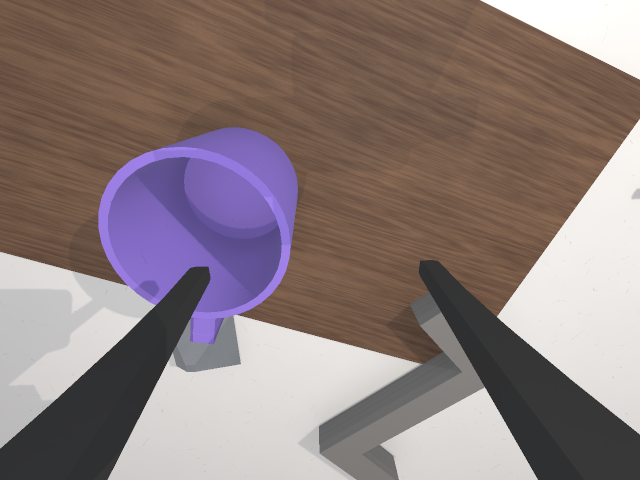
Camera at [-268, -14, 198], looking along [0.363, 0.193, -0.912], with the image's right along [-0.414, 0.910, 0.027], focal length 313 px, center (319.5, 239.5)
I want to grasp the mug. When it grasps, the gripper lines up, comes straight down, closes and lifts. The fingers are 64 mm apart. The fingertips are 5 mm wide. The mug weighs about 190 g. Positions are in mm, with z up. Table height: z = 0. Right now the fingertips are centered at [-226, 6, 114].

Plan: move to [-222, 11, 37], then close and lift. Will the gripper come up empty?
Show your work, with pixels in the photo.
Open fingertips: [258, 207] and [376, 204]
Their height above the table: 37 mm
Way in: clear.
The fingers overlap it by 47 mm from their tips.
Width at the pads: 3 mm
Once gripped, the pads press on it head-on.
Weight: about 190 g
Center of mass: [225, 216], 37 mm horizontally from the middle of where it's gripped
The pads can hold that.
Answer: No.
